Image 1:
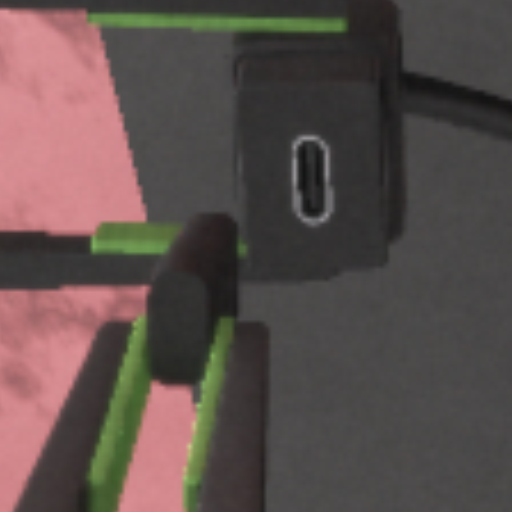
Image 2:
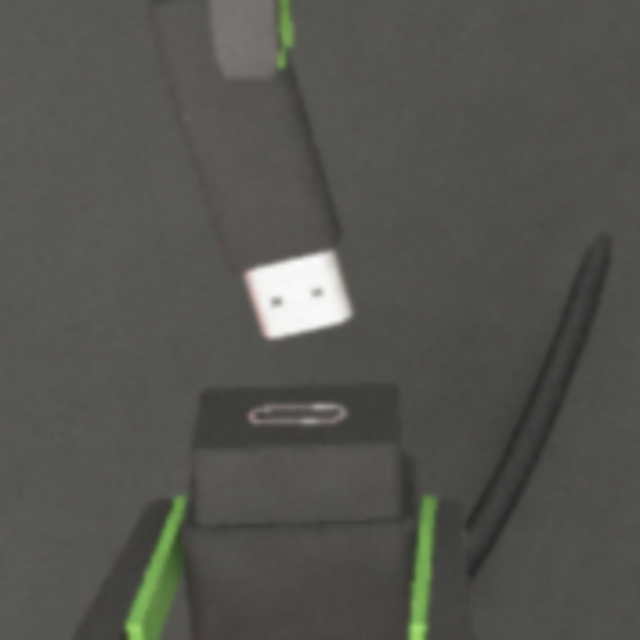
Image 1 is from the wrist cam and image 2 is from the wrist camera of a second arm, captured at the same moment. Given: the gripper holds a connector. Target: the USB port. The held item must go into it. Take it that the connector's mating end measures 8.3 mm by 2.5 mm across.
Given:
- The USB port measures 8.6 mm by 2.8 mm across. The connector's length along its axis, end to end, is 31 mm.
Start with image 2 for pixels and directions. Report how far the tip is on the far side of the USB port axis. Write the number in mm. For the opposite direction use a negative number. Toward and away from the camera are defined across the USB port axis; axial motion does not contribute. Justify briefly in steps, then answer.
Image 2: tip at (308, 325), USB port at (297, 414)
Image 1: tip at (220, 253), USB port at (311, 179)
Let g be the gap along the axis, d the offset away from image 2's camera, and s the offset to the right in image 2
s ≈ 1.5 mm
In image 2 it looks 8.0 mm out along the axis: 0.9 g + 0.44 d = 8.0
In image 1 it looks -7.2 mm across the axis (right is positive): 0.97 d + 0.25 s = -7.2
Solving: g = 12.7 mm, d = -7.8 mm
Answer: -7.8

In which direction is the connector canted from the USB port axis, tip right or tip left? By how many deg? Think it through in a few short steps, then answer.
Tip at (308, 325)
20 mm back along its center line: (241, 112)
If it were straight, that would be at (297, 105)
The difference has a component of 56.0 px left
At about 12.0 px/mm, that's 56.0 / 12.0 = 4.7 mm
Its back end leans asin(4.7 / 20) = 14° that way, so its tip points right
Answer: right, 14°

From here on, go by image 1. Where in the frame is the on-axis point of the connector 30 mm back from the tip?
(178, 328)

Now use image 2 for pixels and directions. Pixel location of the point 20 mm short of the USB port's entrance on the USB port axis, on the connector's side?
(286, 218)

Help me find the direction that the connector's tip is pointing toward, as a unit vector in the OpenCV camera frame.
[0.23, 0.86, 0.46]

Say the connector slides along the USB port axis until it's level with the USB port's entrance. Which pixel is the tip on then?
(315, 450)

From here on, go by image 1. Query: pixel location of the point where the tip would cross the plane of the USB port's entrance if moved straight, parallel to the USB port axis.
(233, 200)
